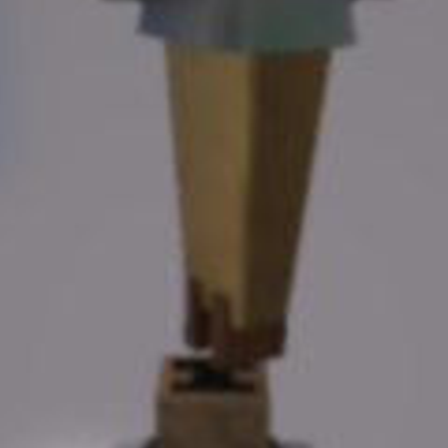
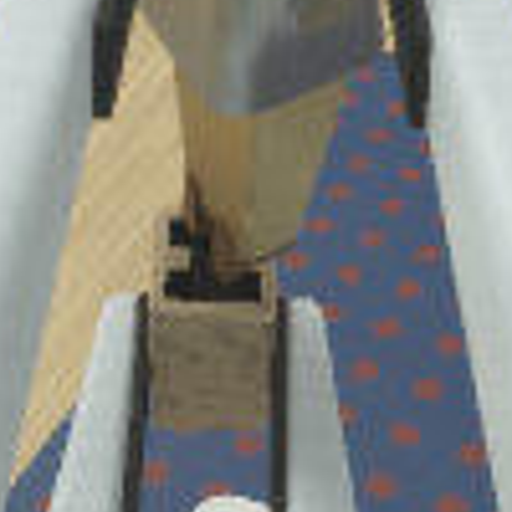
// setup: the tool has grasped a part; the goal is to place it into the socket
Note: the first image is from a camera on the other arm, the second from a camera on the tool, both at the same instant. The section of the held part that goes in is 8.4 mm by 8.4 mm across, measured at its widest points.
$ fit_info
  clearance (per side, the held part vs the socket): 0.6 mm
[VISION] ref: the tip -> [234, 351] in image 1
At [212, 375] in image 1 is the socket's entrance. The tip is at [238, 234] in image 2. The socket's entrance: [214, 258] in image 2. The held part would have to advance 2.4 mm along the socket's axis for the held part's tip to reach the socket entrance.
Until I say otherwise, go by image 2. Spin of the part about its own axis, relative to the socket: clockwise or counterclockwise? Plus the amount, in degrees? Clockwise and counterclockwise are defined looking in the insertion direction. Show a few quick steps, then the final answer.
Across its tip, its midline runs from [204, 251] to [272, 218]
Matched to the socket, that would run from [199, 233] to [278, 236]
So it's rolled about 31° counterclockwise
=> 31° counterclockwise
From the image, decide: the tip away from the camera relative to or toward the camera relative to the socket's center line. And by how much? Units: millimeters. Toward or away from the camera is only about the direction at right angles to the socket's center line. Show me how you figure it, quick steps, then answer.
Image 2: tip at [238, 234], socket at [214, 258]
Image 1: tip at [234, 351], socket at [212, 375]
Let g be the gap along the axis, d the offset away from image 2's camera, and s the offset to the right in image 2
s ≈ 2.4 mm
In image 2 it looks 2.4 mm out along the axis: 0.53 g + 0.85 d - 0.01 s = 2.4
In image 1 it looks 2.7 mm out along the axis: 0.91 g + 0.41 d = 2.7
Solving: g = 2.3 mm, d = 1.4 mm
=> 1.4 mm away
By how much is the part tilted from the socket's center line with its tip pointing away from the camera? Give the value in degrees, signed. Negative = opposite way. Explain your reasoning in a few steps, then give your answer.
If it were straight, the part would be seen about 33° from end-on
It's seen about 33° from end-on
Its back end leans 33 - 33 = 0°
=> 0
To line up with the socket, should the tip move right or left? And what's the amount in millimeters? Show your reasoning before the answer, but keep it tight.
Tip at [238, 234], socket at [214, 258]
Gap along the axis ≈ 2.4 mm
Pushed straight in, it lands at [238, 248]
Its miss has a component of 23.8 px right
Scale that way ≈ 9.79 px/mm
Offset = 23.8 / 9.79 = 2.4 mm
=> 2.4 mm left
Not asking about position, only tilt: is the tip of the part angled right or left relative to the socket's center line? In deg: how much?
1° left
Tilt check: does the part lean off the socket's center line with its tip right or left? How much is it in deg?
1° left
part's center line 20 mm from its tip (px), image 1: [240, 178]
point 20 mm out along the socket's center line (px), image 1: [212, 204]
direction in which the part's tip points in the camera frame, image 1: [-0.03, 0.91, 0.41]
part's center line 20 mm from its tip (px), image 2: [248, 113]
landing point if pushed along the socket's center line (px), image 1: [233, 370]
